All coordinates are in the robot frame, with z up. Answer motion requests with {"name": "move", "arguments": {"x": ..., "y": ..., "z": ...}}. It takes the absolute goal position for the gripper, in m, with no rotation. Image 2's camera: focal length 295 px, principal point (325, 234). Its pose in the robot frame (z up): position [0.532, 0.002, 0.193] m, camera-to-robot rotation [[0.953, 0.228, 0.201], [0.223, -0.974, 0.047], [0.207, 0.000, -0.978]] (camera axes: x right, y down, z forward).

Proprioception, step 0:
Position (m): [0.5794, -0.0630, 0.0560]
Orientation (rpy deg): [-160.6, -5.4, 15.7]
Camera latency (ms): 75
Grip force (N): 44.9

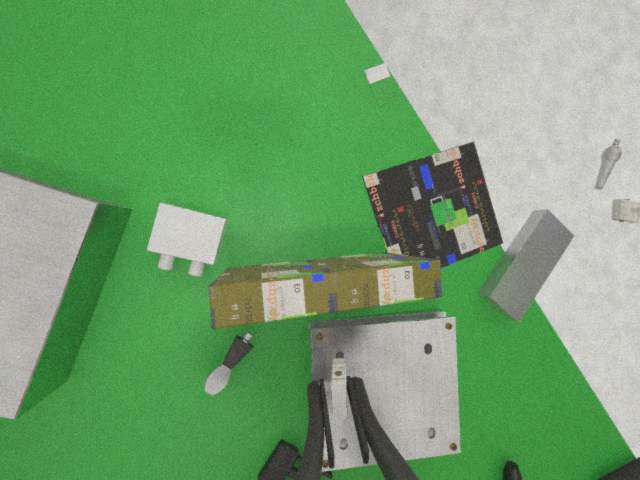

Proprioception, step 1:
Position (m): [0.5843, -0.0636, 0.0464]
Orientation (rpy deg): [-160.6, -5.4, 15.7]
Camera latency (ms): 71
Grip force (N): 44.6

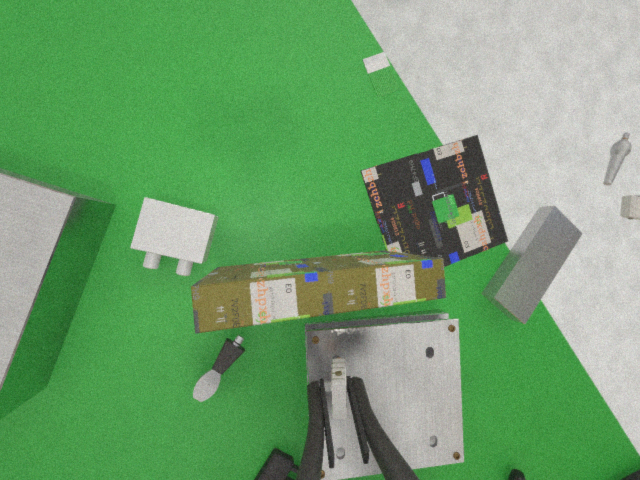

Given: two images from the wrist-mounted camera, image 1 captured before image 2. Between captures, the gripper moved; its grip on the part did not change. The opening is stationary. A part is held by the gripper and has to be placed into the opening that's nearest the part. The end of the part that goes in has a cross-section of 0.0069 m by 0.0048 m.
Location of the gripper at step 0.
[0.5794, -0.0630, 0.0560]
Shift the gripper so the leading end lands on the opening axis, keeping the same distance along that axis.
{"name": "move", "arguments": {"x": 0.5854, "y": -0.0676, "z": 0.0464}}
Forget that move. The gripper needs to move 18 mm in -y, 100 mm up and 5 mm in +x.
{"name": "move", "arguments": {"x": 0.5893, "y": -0.0816, "z": 0.1464}}
